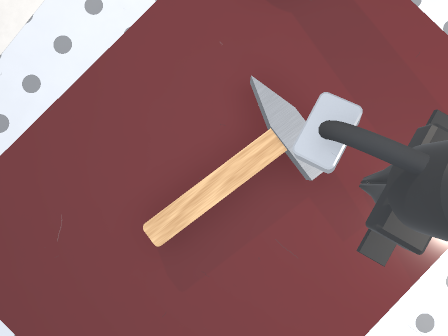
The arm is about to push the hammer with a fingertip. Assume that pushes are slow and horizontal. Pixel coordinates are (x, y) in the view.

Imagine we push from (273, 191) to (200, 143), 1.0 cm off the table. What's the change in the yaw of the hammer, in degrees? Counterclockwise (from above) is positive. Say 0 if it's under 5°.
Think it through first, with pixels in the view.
In the view, it goes mostly left.
The center of mass is at (286, 138).
The push's line passes below the center of mass.
Pushing left, below the center of mass, turns it clockwise.
Answer: -41
